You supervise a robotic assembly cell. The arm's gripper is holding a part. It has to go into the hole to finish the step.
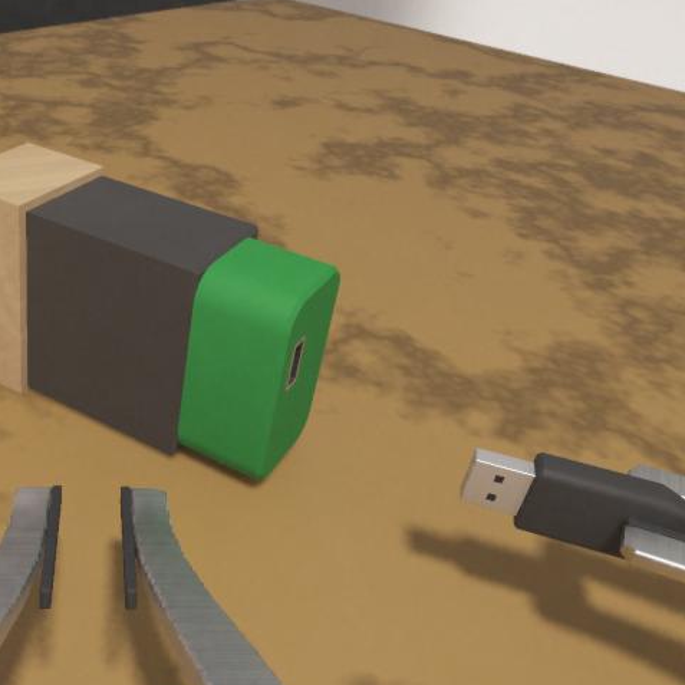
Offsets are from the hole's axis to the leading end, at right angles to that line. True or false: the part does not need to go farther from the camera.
False
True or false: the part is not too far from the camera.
True
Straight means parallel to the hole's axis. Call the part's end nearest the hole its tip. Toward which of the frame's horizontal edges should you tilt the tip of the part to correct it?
Toward the top edge
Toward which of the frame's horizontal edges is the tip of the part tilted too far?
Toward the bottom edge
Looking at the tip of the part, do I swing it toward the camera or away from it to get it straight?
Away
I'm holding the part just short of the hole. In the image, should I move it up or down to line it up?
up
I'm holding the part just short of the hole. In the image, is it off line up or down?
down
